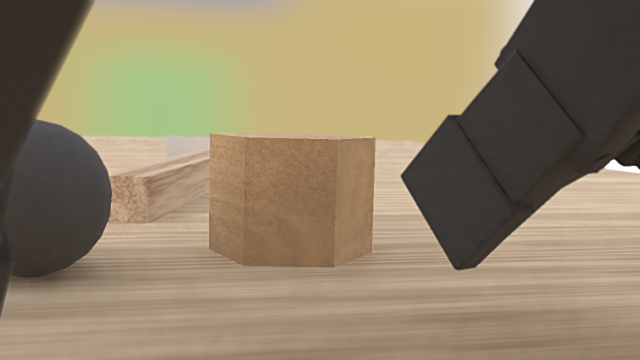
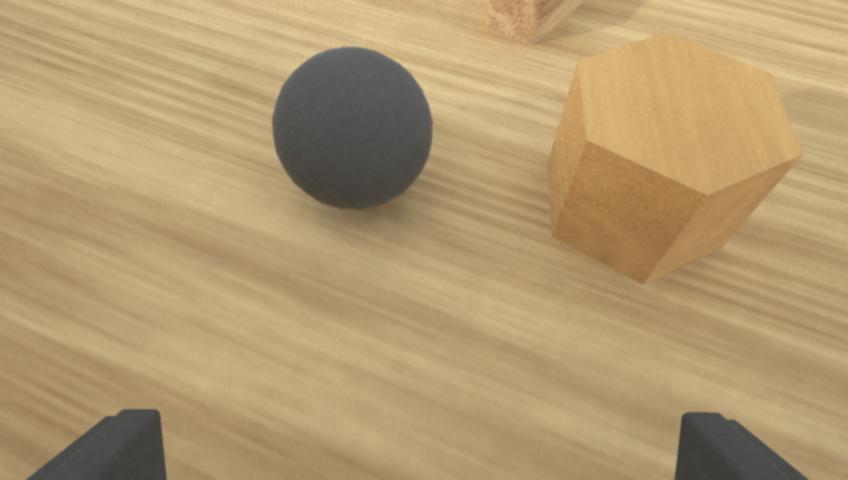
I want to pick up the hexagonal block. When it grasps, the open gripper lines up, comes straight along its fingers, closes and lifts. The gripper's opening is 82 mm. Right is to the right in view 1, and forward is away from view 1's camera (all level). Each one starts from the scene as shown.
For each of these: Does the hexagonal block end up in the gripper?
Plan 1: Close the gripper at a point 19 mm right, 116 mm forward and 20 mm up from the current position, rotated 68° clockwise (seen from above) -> No.
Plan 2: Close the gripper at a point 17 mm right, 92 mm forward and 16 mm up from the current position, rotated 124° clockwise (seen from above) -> Yes.
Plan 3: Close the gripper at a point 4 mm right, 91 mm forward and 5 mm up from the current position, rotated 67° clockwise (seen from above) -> Yes.
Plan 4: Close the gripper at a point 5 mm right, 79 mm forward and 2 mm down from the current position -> Yes.
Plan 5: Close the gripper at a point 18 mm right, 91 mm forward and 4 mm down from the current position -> Yes.
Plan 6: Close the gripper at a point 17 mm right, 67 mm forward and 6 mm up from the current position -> No.
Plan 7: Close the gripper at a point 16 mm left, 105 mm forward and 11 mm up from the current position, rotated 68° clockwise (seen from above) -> No.
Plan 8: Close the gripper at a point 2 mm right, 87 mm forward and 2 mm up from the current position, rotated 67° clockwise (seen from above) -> Yes.
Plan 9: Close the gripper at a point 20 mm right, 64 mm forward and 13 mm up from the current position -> No.
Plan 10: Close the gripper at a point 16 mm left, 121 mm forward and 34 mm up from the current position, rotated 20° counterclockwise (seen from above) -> No.
